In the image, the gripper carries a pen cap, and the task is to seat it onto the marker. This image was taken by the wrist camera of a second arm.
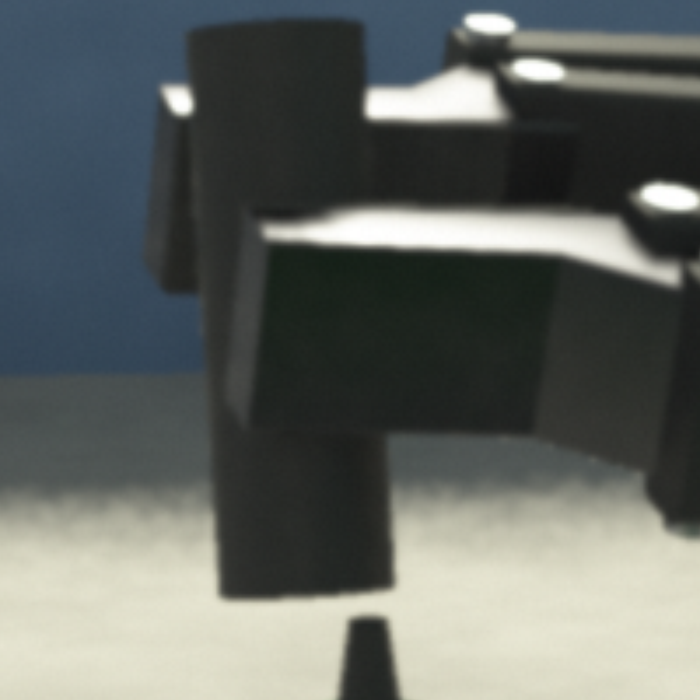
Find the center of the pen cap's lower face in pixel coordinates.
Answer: (307,594)
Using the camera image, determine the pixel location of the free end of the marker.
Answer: (368,619)
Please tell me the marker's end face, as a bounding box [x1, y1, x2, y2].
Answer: [347, 614, 389, 624]
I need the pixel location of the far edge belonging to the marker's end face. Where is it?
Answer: (368,614)
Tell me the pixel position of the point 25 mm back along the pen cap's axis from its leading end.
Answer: (291,313)
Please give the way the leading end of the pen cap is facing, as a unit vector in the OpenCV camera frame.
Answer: [0.06, 1.00, 0.03]
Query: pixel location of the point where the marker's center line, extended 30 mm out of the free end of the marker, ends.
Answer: (364,286)
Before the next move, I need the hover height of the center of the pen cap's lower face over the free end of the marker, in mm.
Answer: 2.4
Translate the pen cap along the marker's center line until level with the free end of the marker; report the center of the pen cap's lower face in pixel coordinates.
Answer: (308,621)
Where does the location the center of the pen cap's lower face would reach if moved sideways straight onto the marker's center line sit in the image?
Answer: (368,592)
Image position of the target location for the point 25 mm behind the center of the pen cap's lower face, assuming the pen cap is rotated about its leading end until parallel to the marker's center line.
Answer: (303,316)
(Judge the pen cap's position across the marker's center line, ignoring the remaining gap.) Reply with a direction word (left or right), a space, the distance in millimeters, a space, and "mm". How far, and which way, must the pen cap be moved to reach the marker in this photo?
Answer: right 5.4 mm
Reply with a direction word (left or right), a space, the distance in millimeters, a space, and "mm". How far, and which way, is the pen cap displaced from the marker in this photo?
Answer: left 5.4 mm
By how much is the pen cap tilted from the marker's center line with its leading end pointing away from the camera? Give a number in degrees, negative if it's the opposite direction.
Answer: -10
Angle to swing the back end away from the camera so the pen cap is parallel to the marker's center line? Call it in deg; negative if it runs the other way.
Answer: -10
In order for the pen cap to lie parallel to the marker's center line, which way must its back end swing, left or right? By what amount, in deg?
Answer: 3° right
